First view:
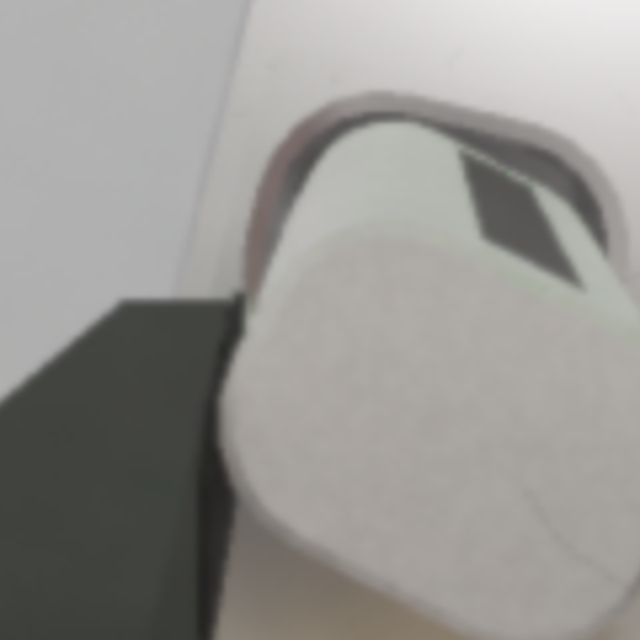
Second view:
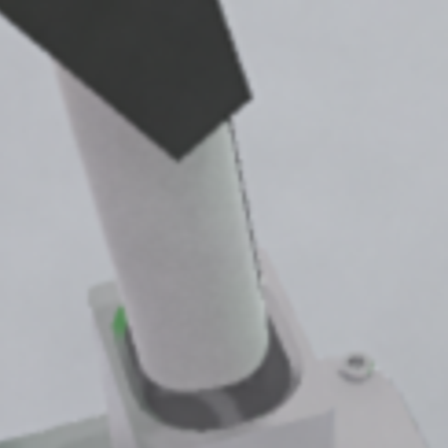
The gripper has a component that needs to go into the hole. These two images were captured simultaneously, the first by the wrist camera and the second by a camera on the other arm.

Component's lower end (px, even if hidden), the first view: x=439, y=260
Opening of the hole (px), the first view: x=436, y=255
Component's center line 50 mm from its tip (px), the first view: x=453, y=376
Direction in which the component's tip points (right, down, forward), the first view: [-0.06, 0.09, 0.99]
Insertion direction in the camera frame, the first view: [-0.04, 0.20, 0.98]
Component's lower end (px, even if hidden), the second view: x=202, y=322
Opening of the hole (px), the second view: x=206, y=345
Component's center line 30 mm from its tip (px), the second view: x=165, y=163
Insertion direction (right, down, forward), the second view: [0.05, 0.70, 0.71]
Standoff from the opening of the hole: 5 mm
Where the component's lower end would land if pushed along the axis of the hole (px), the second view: x=205, y=346
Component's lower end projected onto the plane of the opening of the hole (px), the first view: x=438, y=259

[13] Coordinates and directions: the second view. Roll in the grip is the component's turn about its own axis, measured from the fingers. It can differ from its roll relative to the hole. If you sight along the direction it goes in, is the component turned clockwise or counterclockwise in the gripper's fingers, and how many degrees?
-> Clockwise, 27.0 degrees

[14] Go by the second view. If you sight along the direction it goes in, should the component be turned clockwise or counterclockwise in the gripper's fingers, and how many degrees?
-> Counterclockwise, 27.0 degrees

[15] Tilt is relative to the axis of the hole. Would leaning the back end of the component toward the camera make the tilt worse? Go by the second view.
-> Yes

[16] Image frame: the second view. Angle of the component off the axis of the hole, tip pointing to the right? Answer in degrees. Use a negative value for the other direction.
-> 5.4

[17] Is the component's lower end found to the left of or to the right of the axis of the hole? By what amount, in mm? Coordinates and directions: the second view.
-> 0 mm

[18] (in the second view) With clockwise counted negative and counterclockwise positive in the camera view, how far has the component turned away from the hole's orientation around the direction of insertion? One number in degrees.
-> -14.3°
